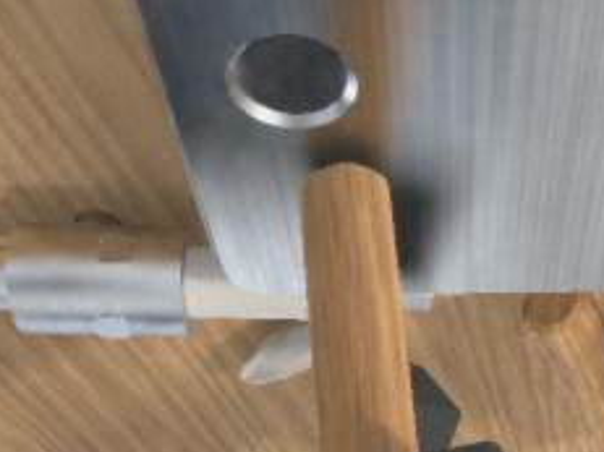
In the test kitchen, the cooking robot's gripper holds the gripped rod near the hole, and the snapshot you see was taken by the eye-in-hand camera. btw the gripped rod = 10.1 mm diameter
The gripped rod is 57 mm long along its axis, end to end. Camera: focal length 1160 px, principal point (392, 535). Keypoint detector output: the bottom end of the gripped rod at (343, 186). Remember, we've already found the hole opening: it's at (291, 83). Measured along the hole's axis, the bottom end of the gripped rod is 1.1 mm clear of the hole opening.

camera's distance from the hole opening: 12.5 cm
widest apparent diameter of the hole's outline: 113 px
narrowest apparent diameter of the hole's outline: 79 px
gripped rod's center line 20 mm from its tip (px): (358, 345)
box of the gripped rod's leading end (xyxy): [307, 163, 378, 207]
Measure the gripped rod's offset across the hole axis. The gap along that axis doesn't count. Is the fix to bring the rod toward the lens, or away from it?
Toward the lens, 14.2 mm.
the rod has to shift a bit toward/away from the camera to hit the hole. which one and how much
toward, 14.2 mm
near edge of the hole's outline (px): (291, 41)
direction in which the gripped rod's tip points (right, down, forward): [-0.09, -0.94, 0.33]
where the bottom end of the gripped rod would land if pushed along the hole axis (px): (343, 177)
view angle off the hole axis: 49 degrees
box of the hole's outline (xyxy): [234, 41, 347, 121]
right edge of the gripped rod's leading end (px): (378, 185)
